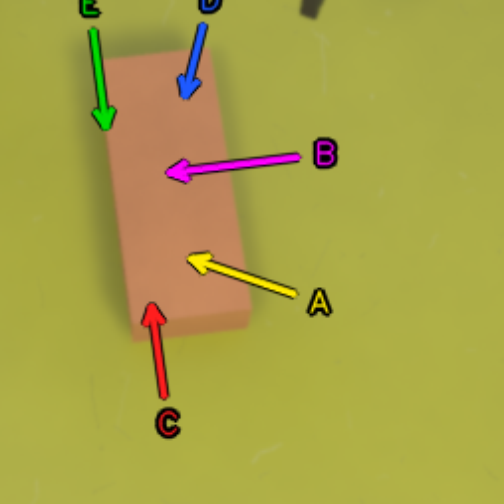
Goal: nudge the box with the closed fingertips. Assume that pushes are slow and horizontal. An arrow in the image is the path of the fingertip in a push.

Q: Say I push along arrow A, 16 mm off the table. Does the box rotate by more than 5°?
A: Yes.
